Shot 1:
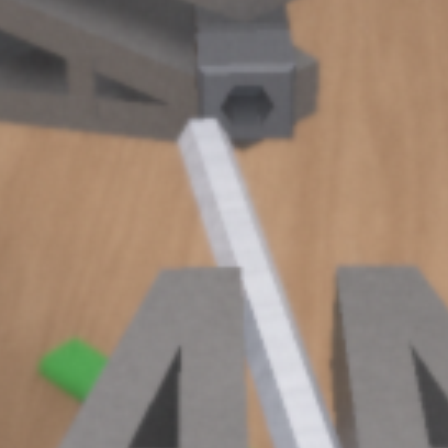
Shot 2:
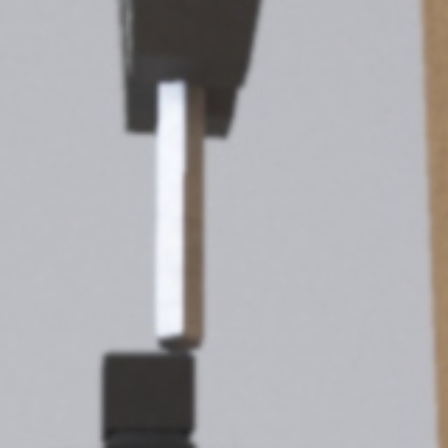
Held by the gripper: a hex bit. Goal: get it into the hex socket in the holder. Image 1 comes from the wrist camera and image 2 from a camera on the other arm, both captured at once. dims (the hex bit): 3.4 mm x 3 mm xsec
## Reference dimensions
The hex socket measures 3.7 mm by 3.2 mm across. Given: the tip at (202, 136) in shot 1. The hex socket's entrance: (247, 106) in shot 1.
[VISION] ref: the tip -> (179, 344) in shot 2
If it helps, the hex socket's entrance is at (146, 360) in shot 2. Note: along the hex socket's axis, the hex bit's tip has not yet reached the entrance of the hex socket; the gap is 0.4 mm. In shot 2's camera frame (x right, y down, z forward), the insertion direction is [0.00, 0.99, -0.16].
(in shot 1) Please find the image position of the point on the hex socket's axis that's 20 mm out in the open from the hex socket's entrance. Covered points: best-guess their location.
(265, 288)
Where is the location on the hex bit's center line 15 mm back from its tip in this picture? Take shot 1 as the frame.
(248, 272)
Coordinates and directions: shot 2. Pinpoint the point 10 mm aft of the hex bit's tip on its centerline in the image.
(180, 207)
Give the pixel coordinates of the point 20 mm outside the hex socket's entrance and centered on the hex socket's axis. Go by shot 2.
(144, 80)
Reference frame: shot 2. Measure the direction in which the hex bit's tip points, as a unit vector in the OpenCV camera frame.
[-0.03, 0.95, -0.32]
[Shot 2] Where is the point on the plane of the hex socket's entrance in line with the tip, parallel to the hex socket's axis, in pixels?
(179, 350)
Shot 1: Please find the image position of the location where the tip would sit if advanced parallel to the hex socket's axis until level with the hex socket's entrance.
(202, 133)
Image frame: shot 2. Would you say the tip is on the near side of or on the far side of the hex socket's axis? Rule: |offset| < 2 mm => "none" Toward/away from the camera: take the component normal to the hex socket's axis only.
near side
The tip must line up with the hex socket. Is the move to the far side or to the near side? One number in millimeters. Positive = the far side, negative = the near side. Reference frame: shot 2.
3.0
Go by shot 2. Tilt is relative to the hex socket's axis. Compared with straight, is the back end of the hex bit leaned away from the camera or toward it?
Away from the camera
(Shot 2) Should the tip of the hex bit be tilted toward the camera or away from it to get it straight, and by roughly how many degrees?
Away from the camera, 9.2°
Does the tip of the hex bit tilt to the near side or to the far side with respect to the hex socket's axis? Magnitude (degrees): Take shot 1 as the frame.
2.3° to the near side
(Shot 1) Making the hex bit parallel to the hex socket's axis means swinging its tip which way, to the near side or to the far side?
far side
